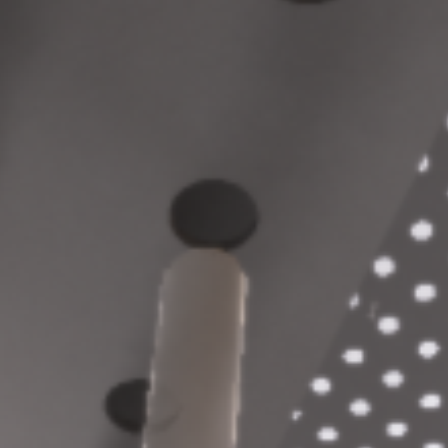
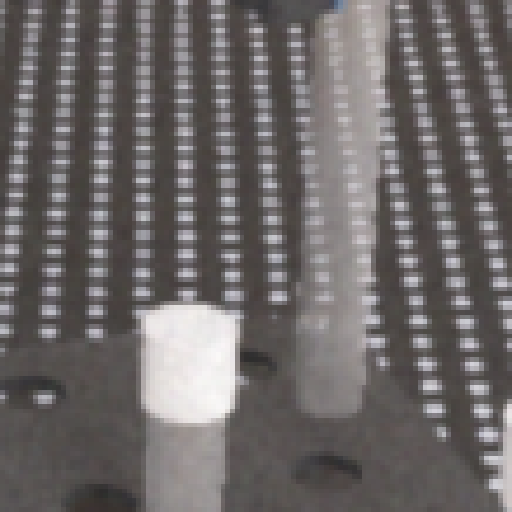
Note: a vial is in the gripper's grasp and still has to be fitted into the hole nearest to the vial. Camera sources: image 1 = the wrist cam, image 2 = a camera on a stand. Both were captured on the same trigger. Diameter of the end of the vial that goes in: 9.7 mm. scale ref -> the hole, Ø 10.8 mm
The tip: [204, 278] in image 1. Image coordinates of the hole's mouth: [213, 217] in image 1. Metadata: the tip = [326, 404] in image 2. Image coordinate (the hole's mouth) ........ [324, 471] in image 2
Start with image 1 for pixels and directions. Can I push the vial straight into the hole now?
Yes. It's lined up and straight, so guide it straight in.
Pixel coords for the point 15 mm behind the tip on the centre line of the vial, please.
[196, 369]
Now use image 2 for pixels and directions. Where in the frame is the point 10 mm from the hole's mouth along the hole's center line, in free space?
[328, 409]
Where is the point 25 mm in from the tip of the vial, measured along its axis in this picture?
[337, 243]
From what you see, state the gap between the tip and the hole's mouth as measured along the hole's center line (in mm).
11
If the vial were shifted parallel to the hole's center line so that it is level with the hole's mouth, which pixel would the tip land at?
[322, 472]
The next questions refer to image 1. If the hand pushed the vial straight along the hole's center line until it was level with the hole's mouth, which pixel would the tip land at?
[210, 217]
